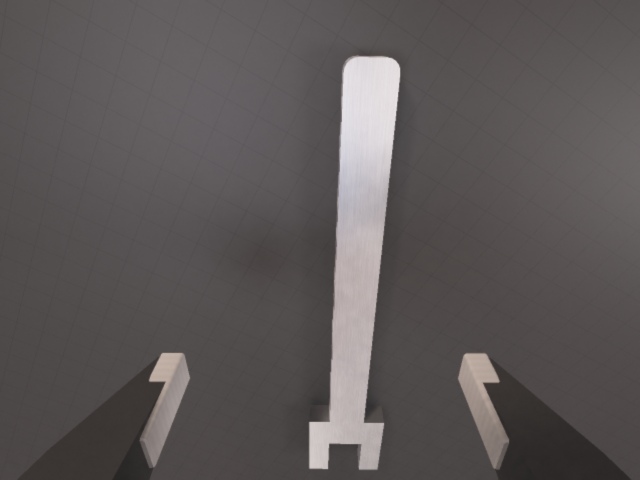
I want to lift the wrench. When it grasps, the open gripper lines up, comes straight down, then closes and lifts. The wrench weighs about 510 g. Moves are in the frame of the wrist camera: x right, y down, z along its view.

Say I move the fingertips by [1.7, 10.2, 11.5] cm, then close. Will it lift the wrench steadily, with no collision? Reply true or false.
false

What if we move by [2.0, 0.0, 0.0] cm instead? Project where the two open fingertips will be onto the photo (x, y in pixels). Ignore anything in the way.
[242, 365] and [515, 366]

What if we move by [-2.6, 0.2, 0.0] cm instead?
[116, 370] and [388, 371]

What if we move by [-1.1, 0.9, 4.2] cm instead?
[195, 356] and [403, 356]

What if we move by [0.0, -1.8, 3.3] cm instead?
[213, 299] and [432, 300]

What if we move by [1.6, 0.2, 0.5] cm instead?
[235, 366] and [498, 366]

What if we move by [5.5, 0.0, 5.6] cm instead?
[335, 328] and [528, 329]
